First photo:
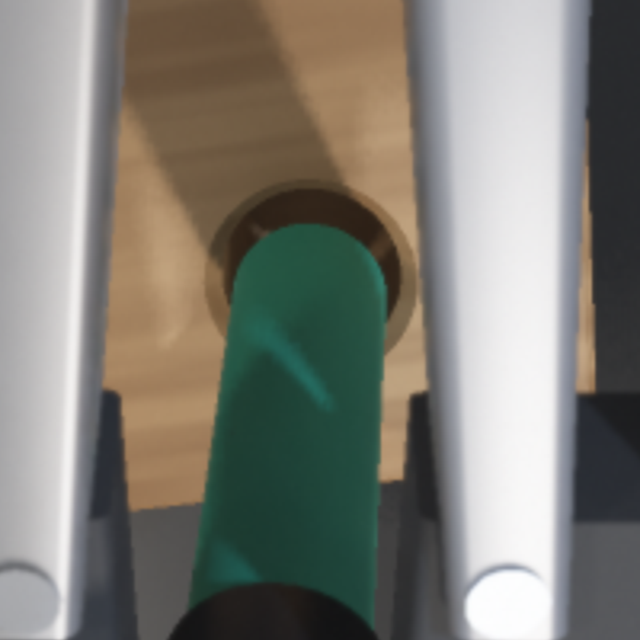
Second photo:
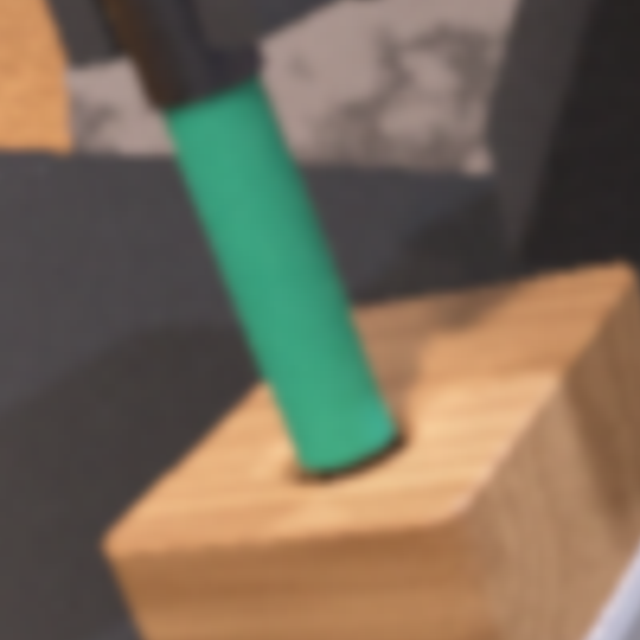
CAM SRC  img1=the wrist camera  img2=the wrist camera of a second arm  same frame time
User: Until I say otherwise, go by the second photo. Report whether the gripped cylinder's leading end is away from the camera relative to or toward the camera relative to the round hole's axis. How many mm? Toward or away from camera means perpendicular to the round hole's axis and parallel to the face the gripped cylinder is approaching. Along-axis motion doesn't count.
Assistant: 0 mm
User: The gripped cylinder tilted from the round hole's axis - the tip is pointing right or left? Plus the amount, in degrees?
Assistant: 0°
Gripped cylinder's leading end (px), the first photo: (309,298)
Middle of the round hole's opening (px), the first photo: (310,286)
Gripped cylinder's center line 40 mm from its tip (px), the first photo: (285,560)
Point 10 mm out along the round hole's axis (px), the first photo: (305,343)
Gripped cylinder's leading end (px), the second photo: (344,443)
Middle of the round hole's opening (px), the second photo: (350,451)
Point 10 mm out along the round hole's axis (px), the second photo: (326,388)
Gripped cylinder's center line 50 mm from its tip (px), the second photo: (218,112)
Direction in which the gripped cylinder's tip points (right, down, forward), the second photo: [0.38, 0.89, 0.26]
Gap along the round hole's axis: 2 mm
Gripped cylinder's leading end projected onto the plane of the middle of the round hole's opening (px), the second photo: (348,453)
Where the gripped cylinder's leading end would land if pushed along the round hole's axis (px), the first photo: (310,290)
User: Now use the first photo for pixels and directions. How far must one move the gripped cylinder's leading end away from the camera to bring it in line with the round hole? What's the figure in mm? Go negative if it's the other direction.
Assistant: 0
